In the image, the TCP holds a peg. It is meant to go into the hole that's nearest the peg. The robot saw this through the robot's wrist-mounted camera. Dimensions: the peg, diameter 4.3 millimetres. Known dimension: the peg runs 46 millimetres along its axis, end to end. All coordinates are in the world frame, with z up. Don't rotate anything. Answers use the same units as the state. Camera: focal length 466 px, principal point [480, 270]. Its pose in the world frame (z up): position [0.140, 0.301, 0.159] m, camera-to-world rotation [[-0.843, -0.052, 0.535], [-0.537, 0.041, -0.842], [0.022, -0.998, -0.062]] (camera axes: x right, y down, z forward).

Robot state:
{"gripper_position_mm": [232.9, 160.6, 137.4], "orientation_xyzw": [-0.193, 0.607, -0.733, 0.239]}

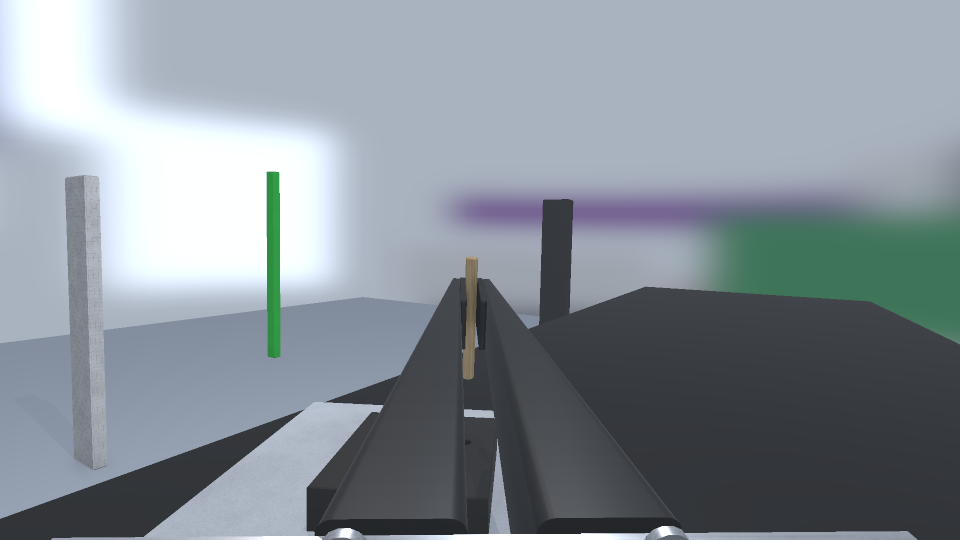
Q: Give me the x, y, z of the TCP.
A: [232.9, 160.6, 137.4]

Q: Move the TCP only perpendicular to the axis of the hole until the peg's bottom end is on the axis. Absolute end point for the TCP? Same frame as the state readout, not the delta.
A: [231.1, 164.5, 137.4]

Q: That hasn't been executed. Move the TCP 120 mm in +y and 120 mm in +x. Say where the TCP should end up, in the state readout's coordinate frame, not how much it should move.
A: [352.9, 280.6, 137.4]
